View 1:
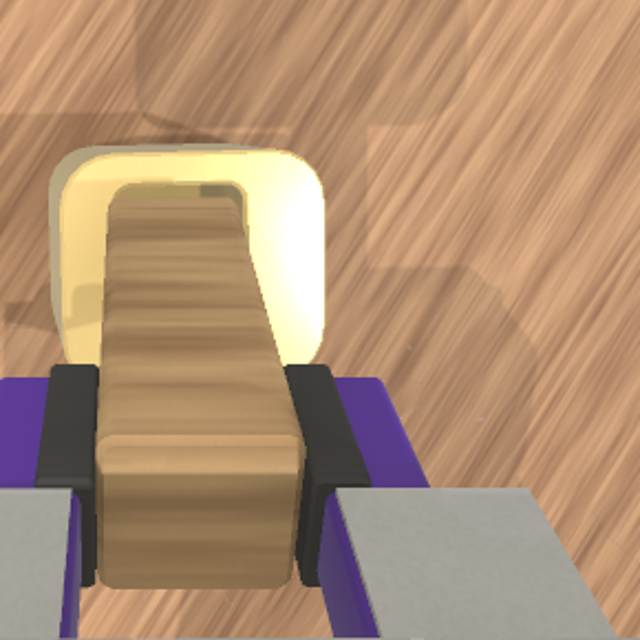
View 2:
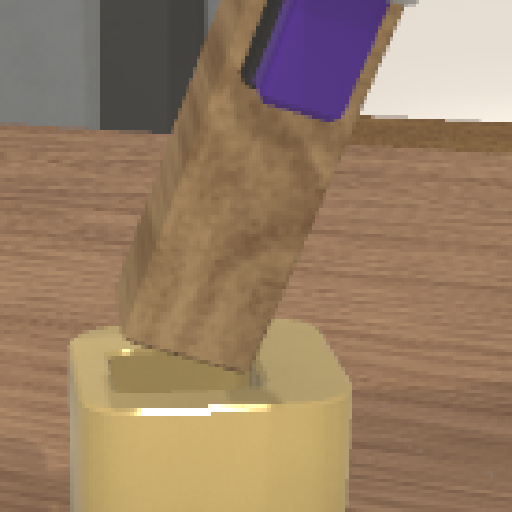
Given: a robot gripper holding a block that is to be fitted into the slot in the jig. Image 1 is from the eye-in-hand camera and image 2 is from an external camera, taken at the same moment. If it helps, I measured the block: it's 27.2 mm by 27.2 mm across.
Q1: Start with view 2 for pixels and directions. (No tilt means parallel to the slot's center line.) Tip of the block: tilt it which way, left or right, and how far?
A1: 20° to the right
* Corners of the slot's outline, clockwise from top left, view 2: (106, 351), (247, 343), (266, 385), (116, 393)
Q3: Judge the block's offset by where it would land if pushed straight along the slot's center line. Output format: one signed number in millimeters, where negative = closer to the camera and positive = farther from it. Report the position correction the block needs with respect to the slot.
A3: 4.3
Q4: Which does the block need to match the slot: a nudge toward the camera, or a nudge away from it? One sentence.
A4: It needs a nudge away from the camera.
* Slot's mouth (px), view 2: (183, 367)
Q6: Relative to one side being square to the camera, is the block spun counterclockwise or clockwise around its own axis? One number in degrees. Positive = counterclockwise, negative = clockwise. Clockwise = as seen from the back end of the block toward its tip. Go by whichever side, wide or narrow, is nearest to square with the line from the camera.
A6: 13
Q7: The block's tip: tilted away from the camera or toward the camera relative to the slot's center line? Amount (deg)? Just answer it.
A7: 7° away
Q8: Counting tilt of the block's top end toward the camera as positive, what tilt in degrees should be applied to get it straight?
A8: -7°
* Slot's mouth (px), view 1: (181, 251)
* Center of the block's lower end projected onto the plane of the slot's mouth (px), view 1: (163, 246)
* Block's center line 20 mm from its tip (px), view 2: (216, 238)
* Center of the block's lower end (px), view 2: (180, 331)
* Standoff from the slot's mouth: 0.0089 m
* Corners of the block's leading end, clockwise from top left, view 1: (112, 199), (232, 199), (226, 302), (113, 302)
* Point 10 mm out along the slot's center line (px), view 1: (191, 258)
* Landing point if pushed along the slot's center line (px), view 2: (179, 374)
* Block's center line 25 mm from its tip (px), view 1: (177, 316)
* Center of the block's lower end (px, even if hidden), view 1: (171, 252)
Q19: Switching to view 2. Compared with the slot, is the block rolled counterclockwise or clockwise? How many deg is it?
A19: 0°
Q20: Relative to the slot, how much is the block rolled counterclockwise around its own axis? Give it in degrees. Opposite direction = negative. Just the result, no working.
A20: 0
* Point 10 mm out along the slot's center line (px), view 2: (184, 319)
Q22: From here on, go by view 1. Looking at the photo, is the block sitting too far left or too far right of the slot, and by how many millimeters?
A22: Too far left, 4.2 mm
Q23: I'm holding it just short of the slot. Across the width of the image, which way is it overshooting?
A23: To the left.
